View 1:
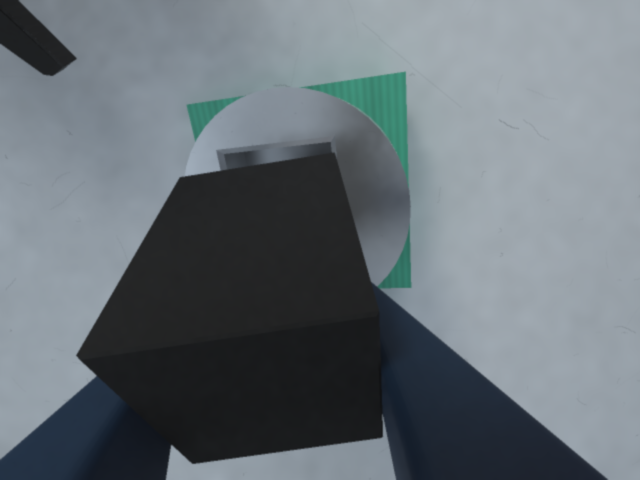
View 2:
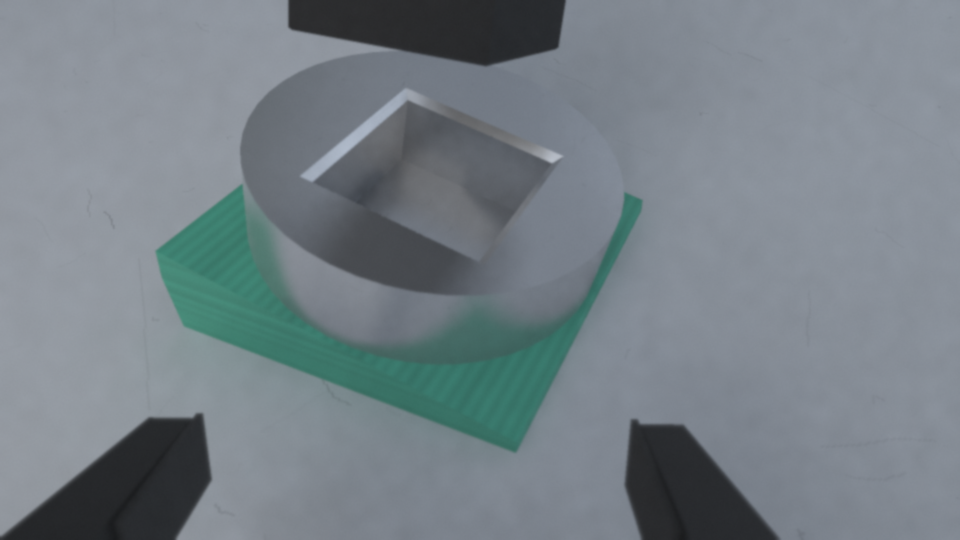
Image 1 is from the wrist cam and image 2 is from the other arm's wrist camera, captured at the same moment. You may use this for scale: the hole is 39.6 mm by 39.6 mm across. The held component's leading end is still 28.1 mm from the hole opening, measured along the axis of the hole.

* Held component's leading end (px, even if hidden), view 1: x=274, y=226
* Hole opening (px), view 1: x=282, y=203
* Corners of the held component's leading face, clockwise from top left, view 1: x=182, y=177, x=333, y=153, x=345, y=265, x=229, y=283
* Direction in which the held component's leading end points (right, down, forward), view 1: [-0.08, -0.61, 0.79]
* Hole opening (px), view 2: x=440, y=165
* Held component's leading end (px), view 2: x=433, y=40
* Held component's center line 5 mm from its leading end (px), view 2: x=436, y=13
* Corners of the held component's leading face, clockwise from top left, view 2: x=291, y=30, x=396, y=22, x=555, y=49, x=485, y=66
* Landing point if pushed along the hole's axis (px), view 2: x=418, y=156
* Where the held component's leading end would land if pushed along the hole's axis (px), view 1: x=297, y=202

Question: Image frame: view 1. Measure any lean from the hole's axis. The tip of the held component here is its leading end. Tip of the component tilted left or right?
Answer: Left

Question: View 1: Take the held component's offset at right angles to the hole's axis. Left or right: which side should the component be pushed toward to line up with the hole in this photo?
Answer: left

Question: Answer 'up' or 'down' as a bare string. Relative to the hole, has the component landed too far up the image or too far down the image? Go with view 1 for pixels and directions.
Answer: up

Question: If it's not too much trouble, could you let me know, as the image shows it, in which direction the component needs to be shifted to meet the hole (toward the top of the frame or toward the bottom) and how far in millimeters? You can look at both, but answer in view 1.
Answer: Toward the bottom of the frame, 1 mm

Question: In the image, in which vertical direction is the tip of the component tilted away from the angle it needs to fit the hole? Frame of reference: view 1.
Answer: Up

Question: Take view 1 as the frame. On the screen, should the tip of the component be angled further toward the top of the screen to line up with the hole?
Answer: No

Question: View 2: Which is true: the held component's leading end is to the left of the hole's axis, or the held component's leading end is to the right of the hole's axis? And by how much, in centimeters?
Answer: Left, 0.5 cm
